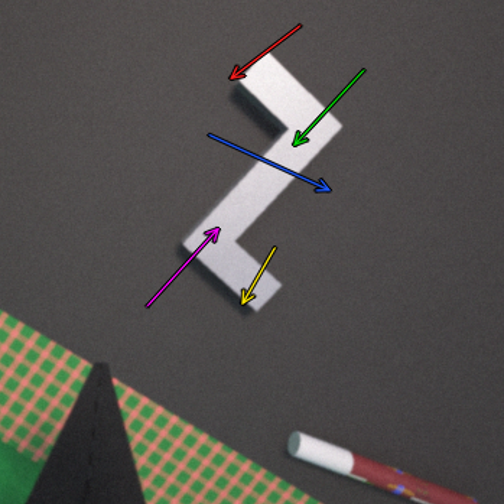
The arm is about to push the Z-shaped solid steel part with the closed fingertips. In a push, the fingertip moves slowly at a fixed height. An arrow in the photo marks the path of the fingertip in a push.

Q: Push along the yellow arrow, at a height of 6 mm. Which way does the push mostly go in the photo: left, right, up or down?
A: down

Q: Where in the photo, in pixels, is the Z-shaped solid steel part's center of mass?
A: [258, 185]

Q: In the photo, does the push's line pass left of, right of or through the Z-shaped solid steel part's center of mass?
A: Right of it

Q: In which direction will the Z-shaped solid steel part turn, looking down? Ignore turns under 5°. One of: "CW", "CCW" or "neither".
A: CW
